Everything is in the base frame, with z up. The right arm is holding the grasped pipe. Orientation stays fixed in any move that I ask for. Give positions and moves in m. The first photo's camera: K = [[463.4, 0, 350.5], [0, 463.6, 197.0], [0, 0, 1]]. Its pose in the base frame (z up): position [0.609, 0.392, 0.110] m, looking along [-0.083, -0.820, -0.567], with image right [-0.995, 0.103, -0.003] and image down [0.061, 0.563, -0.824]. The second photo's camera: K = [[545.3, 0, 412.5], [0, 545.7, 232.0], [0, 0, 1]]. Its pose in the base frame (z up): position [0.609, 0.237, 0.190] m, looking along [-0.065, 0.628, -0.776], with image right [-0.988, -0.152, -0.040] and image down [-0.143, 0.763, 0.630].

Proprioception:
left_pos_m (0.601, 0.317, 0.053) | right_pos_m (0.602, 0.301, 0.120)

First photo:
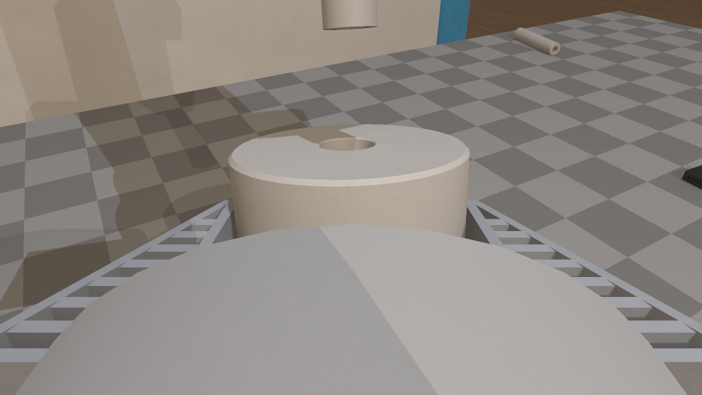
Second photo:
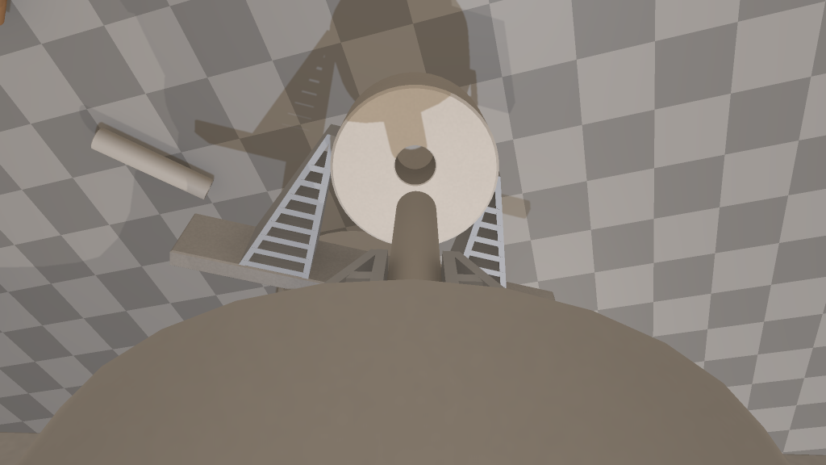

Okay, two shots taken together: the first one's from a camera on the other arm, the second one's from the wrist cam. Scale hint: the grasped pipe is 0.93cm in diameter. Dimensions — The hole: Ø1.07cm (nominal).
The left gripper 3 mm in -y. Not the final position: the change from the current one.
(0.000, -0.003, 0.000)
